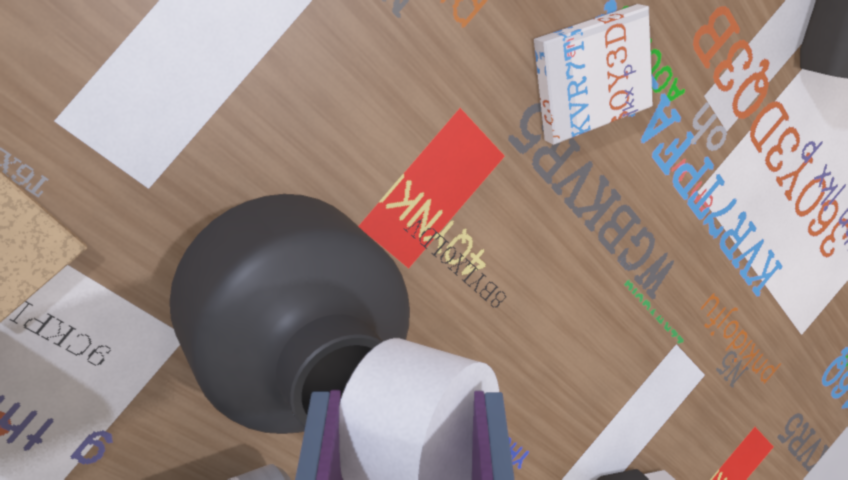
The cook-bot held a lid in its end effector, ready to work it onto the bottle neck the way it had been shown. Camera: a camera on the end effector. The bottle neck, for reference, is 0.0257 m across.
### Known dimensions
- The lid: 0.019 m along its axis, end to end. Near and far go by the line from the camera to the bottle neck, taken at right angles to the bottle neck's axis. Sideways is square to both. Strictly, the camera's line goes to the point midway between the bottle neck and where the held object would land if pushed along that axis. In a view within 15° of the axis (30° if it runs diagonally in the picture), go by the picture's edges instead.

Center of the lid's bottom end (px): [379, 411]
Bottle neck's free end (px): [346, 387]
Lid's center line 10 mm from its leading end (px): [421, 426]
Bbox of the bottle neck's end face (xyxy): [293, 337, 396, 434]
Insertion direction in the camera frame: [-0.45, -0.37, 0.81]
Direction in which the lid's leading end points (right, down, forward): [-0.84, -0.18, 0.51]
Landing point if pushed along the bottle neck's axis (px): [344, 365]
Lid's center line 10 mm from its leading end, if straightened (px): [401, 439]
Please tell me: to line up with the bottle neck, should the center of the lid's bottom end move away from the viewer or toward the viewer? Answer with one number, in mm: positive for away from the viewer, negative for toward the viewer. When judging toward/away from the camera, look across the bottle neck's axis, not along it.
5.2
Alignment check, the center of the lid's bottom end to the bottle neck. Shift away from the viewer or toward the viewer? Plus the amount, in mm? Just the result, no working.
5.2 mm away
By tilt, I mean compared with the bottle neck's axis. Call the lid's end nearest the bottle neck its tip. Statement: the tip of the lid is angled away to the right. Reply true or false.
false
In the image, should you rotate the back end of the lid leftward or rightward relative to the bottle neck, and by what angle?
Leftward, 28°
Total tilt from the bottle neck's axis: 30°
